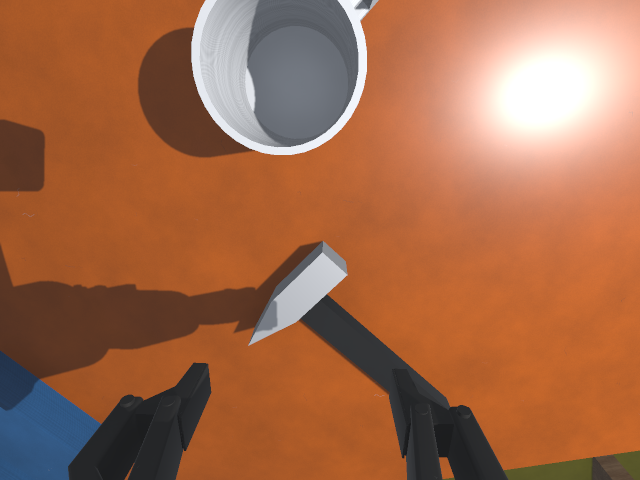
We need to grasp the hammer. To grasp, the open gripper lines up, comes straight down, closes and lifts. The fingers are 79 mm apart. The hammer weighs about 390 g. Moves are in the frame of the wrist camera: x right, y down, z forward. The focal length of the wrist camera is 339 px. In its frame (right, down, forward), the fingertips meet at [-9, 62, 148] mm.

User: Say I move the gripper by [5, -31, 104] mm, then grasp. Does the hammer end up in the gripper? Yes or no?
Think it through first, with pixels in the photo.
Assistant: Open fingertips: [261, 279] and [367, 282]
Their height above the table: 15 mm
Way in: clear.
The fingers overlap it by 10 mm from their tips.
Width at the pads: 47 mm
Once gripped, the pads press on it head-on.
Weight: about 390 g
Center of mass: [308, 298], 16 mm horizontally from the middle of where it's gripped
The pads can hold that.
Answer: Yes

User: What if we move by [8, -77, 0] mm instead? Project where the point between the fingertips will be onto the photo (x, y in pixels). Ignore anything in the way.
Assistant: [318, 205]

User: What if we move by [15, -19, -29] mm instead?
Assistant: [336, 361]

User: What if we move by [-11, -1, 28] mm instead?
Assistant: [282, 355]

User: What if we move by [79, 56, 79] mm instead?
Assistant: [424, 415]

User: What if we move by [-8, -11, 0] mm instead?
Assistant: [281, 355]

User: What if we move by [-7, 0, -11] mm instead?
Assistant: [281, 392]

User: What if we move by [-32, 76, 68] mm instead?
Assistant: [255, 455]

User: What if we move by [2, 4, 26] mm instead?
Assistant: [306, 366]
